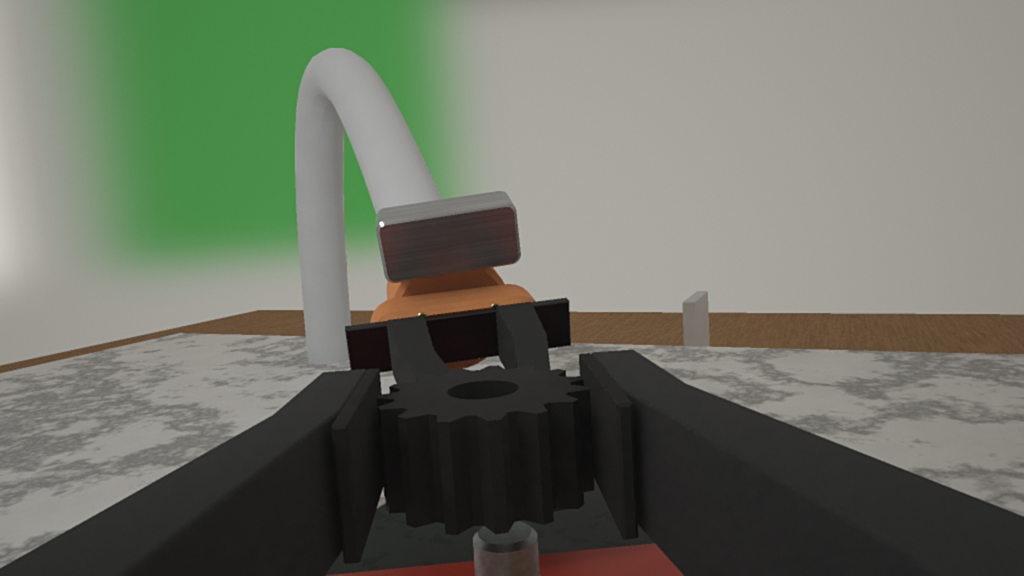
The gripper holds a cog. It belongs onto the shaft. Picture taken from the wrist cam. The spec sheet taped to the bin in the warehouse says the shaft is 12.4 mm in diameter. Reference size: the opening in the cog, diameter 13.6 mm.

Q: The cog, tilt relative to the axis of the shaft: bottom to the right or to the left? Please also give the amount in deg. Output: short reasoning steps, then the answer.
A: Bottom at [489, 486]
10 mm back along its center line: [486, 436]
If it were straight, that would be at [486, 436]
The difference has a component of 0.0 px to the right
At about 5.31 px/mm, that's 0.0 / 5.31 = 0.0 mm
Its top leans asin(0.0 / 10) = 0° that way
So: 0 degrees
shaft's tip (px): [504, 531]
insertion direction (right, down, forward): [0.06, 0.99, 0.11]
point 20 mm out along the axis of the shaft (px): [498, 430]
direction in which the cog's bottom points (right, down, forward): [0.06, 0.99, 0.11]
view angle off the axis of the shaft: 65 degrees
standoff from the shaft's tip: 9.1 mm
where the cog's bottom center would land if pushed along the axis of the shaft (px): [492, 532]
